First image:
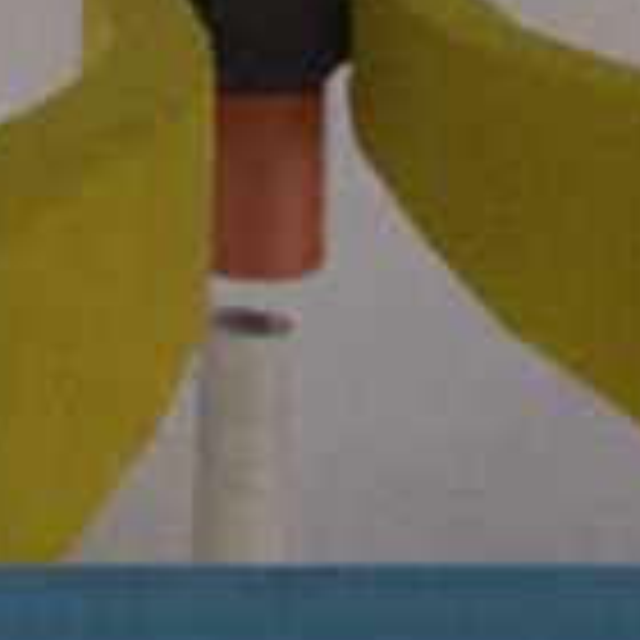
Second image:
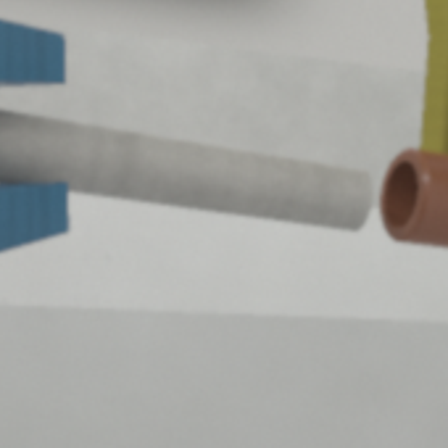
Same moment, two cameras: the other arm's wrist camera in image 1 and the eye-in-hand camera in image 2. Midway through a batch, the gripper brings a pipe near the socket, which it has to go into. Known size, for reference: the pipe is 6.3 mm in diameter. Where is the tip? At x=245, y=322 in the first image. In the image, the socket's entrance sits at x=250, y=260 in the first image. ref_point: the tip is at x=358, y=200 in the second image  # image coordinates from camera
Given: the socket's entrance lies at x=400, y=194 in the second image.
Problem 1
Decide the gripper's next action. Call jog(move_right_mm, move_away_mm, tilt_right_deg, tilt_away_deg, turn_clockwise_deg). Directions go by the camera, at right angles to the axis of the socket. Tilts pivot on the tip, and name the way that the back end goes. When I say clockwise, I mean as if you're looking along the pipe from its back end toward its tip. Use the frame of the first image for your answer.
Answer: jog(0.2, -1.3, 2, 1, 0)
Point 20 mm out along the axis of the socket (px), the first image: x=247, y=554
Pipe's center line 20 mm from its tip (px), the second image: x=164, y=171
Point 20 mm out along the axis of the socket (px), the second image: x=217, y=165
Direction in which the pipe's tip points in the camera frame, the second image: [0.87, 0.18, 0.45]
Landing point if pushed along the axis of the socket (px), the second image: x=398, y=206
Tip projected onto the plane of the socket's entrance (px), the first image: x=246, y=254
